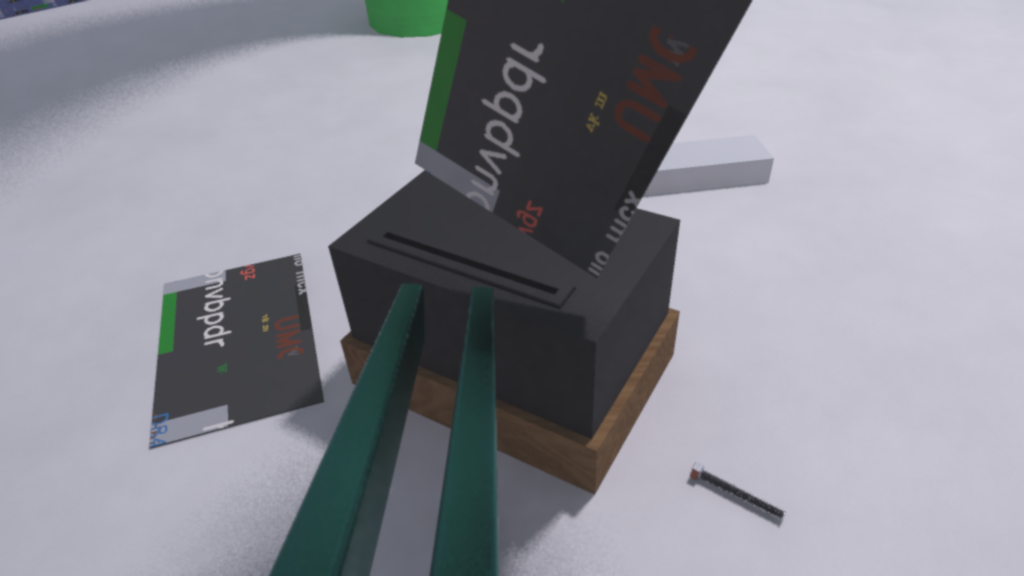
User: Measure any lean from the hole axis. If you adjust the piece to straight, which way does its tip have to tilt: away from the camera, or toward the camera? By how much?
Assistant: Toward the camera, 12 degrees

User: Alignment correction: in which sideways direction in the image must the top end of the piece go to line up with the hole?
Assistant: Left

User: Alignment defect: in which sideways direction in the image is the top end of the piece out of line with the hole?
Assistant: Right

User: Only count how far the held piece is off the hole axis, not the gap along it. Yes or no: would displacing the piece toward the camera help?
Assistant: No

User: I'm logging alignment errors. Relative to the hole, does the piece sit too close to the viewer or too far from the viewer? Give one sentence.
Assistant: It sits too close to the viewer.

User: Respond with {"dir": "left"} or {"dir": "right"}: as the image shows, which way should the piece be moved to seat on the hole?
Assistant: {"dir": "left"}

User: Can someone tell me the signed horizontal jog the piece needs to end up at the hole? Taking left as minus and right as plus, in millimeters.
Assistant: -10.9 mm

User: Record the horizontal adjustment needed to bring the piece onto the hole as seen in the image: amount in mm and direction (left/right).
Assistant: 10.9 mm left
